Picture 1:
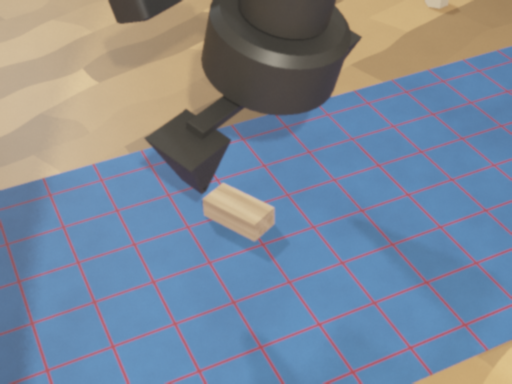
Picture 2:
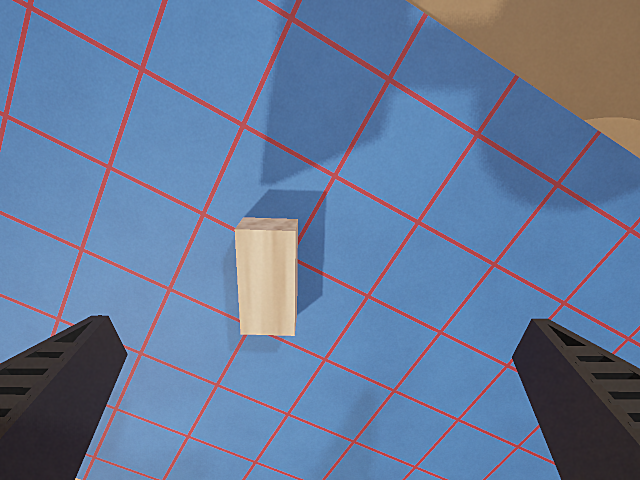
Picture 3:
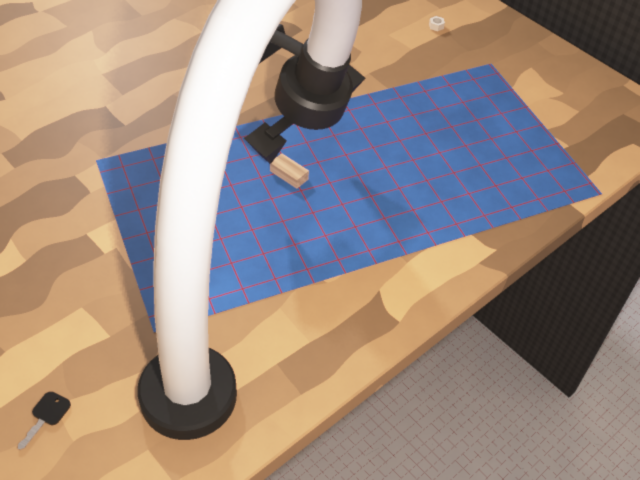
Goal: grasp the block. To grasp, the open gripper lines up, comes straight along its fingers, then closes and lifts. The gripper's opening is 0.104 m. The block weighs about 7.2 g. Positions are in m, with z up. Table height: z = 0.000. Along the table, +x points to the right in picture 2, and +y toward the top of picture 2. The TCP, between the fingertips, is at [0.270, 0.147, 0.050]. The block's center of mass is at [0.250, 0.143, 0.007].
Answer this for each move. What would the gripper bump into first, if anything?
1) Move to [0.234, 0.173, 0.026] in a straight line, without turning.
Nothing
